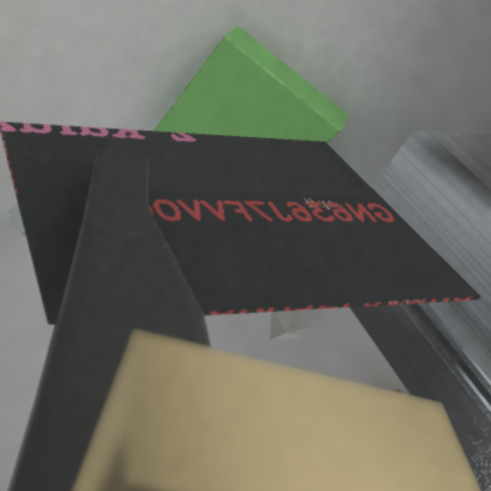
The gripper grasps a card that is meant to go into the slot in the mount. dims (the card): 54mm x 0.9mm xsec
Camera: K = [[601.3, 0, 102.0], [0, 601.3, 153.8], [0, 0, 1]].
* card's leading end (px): [390, 208]
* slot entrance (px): [434, 332]
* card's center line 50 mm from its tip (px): [197, 205]
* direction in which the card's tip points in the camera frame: [0.94, 0.04, 0.35]
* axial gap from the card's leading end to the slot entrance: 11.0 mm
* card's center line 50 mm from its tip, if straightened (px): [204, 218]
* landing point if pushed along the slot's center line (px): [424, 206]

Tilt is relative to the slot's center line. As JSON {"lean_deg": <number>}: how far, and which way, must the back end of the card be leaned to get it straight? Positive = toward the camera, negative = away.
{"lean_deg": 2}

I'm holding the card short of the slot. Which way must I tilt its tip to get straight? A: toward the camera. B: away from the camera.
B

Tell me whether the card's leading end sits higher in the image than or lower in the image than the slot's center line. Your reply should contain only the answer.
higher

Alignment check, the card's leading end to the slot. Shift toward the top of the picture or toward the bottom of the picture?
down

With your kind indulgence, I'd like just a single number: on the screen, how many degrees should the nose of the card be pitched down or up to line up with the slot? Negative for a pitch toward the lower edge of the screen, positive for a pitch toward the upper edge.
+3°

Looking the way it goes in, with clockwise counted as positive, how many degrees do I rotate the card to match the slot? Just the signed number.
+7

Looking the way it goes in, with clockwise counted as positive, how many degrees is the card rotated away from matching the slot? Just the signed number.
-7
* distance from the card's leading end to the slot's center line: 28.9 mm
